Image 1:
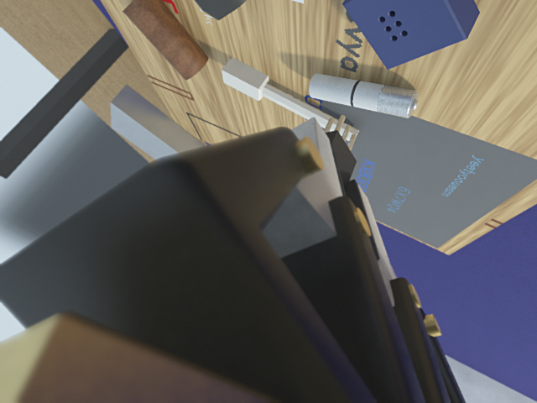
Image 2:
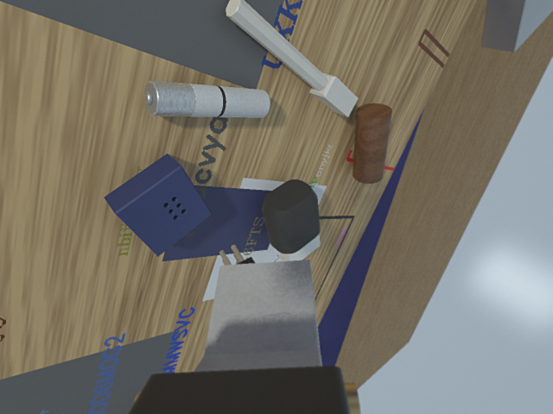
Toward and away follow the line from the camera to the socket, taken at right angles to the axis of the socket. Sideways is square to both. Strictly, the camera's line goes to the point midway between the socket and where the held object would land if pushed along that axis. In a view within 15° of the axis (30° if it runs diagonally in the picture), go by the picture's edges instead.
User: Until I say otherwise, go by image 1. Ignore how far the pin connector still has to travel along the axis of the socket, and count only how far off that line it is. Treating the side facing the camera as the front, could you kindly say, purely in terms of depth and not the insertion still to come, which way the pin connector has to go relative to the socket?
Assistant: Toward the front

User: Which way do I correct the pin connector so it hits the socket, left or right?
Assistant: left

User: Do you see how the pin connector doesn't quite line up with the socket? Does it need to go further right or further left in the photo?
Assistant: It needs to go further left.

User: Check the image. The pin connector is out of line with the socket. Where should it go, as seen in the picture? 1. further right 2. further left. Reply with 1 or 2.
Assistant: 2

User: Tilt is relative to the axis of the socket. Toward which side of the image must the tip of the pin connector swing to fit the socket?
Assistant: Right

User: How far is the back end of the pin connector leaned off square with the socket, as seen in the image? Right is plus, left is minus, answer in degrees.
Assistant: 5°

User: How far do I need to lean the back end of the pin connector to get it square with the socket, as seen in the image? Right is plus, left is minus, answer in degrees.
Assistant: -5°

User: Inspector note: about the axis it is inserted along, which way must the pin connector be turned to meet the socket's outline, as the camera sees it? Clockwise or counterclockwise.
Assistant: counterclockwise

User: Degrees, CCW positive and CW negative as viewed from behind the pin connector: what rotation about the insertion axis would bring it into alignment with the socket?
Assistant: 10°

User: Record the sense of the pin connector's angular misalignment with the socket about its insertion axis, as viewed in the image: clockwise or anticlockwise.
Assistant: clockwise

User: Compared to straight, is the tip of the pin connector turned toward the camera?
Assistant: No
